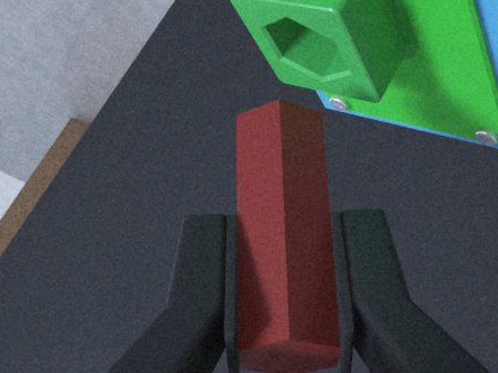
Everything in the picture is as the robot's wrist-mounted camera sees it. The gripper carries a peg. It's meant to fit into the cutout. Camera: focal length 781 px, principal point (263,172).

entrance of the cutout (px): (305,51)
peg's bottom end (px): (279,128)
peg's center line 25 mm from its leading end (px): (283,230)
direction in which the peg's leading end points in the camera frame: [-0.02, -0.85, 0.52]
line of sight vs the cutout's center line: 63°
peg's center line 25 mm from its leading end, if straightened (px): (222,224)
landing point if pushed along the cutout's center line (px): (319,59)
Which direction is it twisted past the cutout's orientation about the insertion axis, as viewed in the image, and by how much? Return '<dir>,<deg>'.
clockwise,22
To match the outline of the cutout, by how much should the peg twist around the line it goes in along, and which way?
Anticlockwise, 22°.
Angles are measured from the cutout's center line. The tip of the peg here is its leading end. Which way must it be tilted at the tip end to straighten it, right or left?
right
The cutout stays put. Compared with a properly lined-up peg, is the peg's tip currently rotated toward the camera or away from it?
The tip is rotated 18° away from the camera.
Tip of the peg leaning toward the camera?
No
